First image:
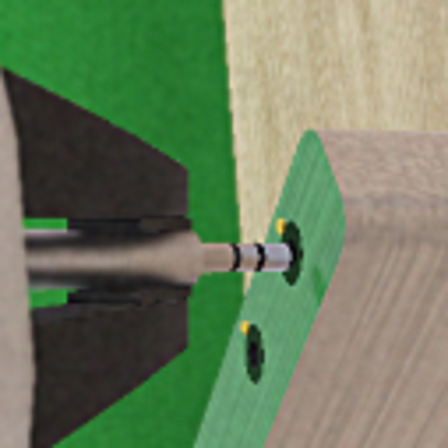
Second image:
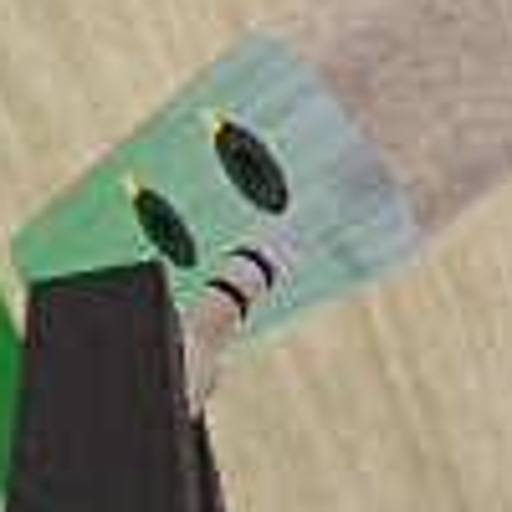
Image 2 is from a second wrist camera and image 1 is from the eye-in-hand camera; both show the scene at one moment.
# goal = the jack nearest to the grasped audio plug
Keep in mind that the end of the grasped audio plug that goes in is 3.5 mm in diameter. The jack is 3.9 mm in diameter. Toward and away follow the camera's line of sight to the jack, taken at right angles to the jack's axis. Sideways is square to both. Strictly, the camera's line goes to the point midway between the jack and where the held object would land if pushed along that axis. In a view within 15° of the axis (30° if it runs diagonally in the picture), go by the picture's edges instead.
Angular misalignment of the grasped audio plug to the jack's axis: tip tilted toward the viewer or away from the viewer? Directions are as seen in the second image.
Away
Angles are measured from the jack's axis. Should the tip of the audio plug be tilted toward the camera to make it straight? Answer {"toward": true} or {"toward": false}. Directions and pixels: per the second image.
{"toward": true}
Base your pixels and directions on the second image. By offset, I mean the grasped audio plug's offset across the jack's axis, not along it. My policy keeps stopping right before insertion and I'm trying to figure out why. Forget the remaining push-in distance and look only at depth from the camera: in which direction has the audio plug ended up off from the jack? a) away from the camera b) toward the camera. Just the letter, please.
b
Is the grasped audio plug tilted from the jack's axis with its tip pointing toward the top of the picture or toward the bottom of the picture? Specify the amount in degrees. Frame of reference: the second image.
11 degrees up
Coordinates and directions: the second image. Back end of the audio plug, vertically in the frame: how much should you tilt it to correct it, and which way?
11°, up
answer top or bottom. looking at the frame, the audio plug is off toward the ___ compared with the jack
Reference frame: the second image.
bottom
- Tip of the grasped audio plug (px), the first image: x=285, y=256
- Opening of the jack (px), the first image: x=291, y=253
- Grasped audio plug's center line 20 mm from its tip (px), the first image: x=143, y=258
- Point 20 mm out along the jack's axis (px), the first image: x=139, y=254
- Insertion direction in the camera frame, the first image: [0.96, 0.00, 0.29]
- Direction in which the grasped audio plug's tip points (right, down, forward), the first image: [0.84, 0.01, 0.54]
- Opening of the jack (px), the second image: x=251, y=168
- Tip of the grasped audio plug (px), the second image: x=282, y=230
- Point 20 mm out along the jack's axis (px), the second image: x=52, y=312
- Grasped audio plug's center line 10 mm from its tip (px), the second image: x=211, y=318
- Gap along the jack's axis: 3.3 mm
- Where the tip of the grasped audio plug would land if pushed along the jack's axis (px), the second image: x=314, y=206
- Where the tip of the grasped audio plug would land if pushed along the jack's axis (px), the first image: x=310, y=256
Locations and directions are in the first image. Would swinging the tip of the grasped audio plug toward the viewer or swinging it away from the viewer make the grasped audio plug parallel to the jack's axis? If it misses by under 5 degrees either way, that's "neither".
Toward
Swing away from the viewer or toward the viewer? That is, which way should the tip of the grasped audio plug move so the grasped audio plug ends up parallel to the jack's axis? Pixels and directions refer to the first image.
Toward
